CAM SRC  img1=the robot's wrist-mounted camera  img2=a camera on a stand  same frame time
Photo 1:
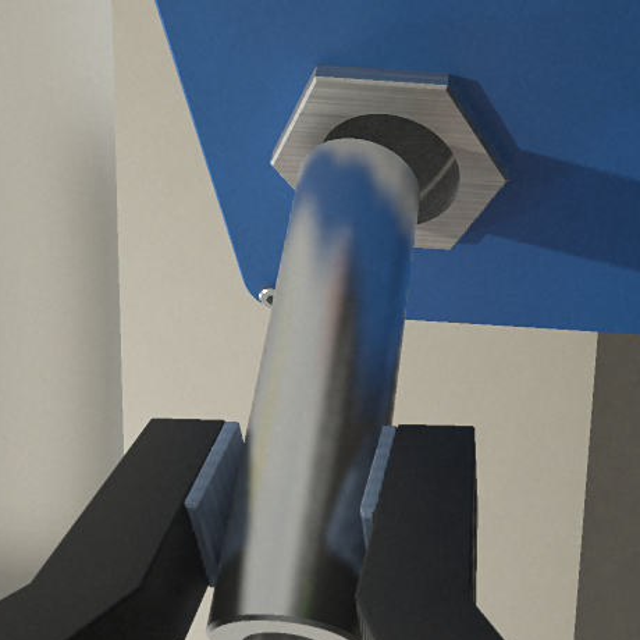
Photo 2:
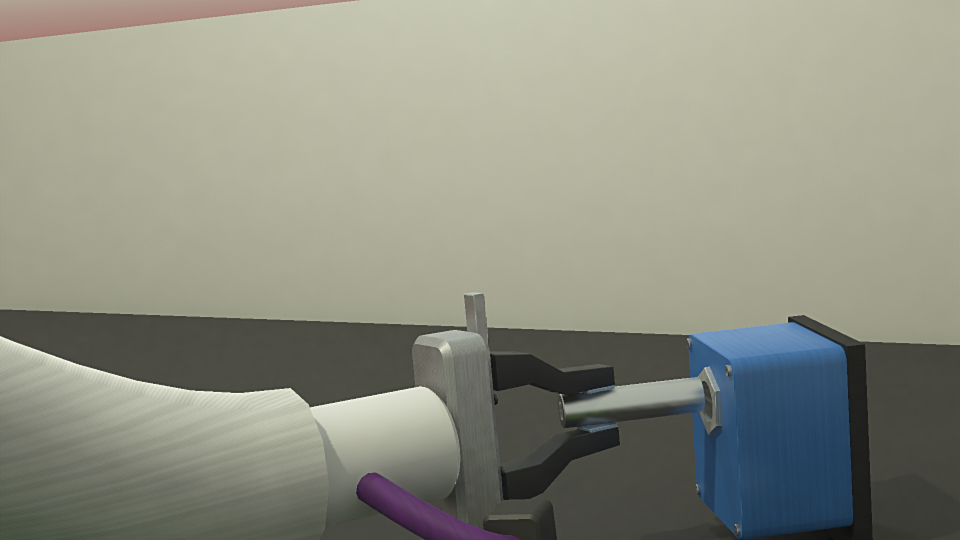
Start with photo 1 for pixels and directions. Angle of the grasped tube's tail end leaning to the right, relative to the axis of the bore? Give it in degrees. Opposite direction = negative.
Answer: 0

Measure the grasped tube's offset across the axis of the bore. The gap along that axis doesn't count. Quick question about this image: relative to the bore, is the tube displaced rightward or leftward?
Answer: It's displaced leftward.

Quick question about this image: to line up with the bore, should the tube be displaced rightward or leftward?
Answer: It should be displaced rightward.
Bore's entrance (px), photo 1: (389, 173)
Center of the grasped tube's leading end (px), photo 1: (359, 188)
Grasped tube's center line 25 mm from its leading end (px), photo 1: (338, 323)
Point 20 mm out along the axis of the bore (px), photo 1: (374, 277)
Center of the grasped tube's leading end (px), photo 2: (699, 394)
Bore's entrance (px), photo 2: (706, 401)
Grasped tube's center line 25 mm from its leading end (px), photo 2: (651, 400)
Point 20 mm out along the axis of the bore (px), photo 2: (667, 406)
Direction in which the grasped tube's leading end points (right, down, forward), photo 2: [0.99, -0.10, 0.12]
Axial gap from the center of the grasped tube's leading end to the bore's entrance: 3.3 mm
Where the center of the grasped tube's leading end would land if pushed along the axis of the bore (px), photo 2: (705, 393)
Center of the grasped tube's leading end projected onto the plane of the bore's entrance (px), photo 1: (362, 171)

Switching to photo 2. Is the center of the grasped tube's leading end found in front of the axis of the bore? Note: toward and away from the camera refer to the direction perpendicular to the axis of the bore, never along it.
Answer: Yes

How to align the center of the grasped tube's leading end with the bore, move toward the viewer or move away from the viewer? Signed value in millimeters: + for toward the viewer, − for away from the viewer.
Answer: -1.1
